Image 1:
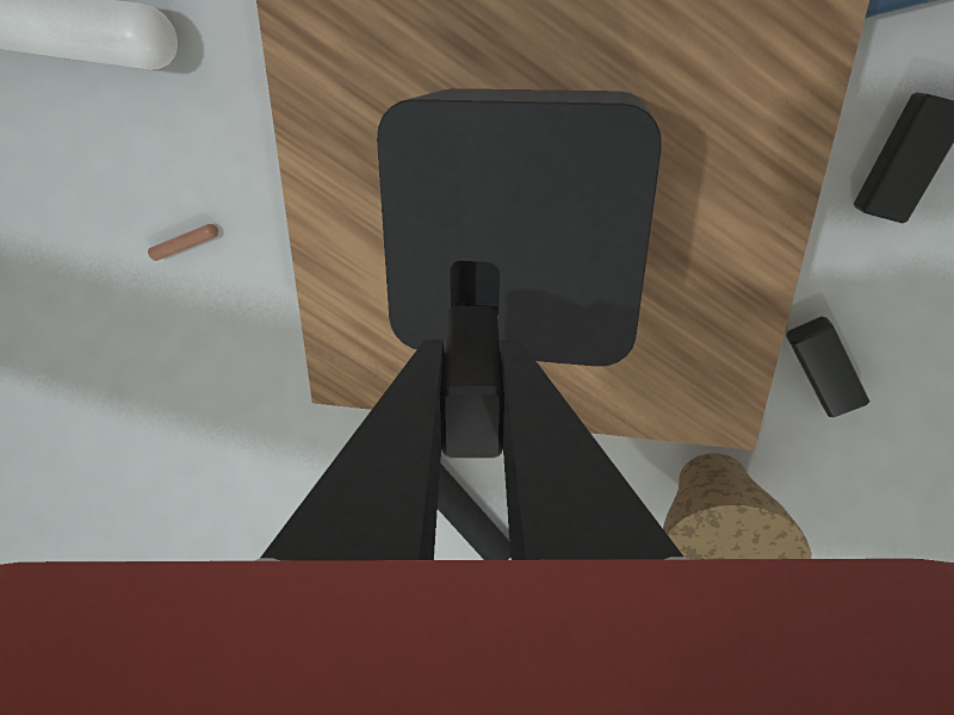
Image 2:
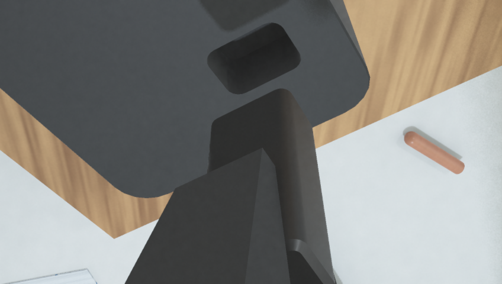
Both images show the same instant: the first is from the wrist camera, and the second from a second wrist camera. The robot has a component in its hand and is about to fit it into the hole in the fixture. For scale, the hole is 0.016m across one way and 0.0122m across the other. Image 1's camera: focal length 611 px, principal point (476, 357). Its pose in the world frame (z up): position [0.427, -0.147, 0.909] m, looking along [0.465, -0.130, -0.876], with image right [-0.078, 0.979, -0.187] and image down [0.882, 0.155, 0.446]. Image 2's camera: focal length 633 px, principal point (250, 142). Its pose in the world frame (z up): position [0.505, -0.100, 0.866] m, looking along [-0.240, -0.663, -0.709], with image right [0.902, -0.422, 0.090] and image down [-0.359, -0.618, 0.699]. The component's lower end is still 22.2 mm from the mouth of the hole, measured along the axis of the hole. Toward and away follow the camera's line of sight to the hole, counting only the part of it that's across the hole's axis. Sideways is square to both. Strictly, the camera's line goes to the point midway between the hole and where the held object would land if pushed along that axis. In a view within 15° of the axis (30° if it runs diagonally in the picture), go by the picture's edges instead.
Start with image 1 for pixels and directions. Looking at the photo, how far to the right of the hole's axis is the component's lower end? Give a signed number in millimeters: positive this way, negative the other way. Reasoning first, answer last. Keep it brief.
Tip at (472, 335), hole at (474, 292)
Gap along the axis ≈ 22.2 mm
Pushed straight in, it lands at (489, 298)
Its miss has a component of 15.8 px to the right
Scale that way ≈ 4.08 px/mm
Offset = 15.8 / 4.08 = 3.9 mm
So: 3.9
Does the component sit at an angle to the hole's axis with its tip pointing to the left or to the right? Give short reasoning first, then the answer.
Tip at (472, 335)
30 mm back along its center line: (472, 411)
If it were straight, that would be at (438, 408)
The difference has a component of 31.7 px to the right
At about 5.87 px/mm, that's 31.7 / 5.87 = 5.4 mm
Its back end leans asin(5.4 / 30) = 10° that way, so its tip points to the left
So: left
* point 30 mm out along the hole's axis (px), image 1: (446, 344)
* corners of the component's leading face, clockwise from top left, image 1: (451, 308), (492, 308), (491, 361), (452, 361)
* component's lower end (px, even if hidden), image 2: (262, 125)
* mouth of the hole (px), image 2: (254, 60)
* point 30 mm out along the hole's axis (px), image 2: (272, 177)
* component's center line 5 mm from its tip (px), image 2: (262, 143)
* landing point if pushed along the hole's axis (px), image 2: (249, 43)
